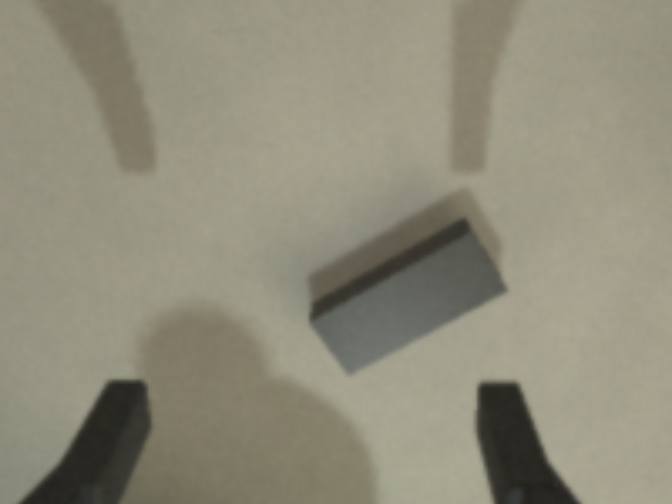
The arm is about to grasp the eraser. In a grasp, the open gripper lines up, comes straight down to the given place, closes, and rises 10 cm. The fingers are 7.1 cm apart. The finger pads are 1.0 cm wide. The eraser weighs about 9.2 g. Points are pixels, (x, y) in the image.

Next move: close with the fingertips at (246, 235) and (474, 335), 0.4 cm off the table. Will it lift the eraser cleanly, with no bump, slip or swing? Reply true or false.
true
